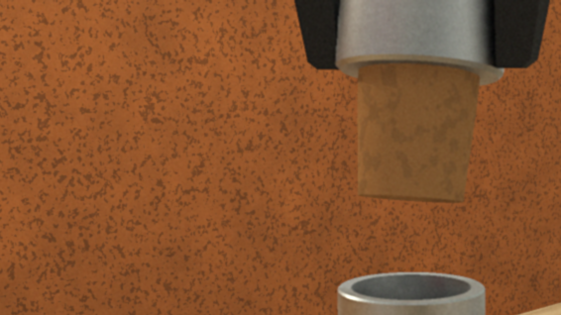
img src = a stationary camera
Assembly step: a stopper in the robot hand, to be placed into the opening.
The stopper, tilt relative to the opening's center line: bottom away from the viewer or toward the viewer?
toward
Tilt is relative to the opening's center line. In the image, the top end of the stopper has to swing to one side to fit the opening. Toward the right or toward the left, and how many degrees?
Toward the left, 4°
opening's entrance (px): (411, 286)
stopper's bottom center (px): (410, 198)
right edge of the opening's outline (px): (471, 286)
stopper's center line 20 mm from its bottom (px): (416, 110)
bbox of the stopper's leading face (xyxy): [358, 194, 463, 202]
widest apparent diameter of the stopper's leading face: 105 px
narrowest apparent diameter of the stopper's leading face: 5 px
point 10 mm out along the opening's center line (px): (410, 244)
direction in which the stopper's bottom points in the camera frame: [-0.07, 1.00, 0.02]
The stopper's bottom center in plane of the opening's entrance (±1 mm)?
no
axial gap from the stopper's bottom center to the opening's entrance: 20 mm
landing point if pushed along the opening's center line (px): (410, 286)
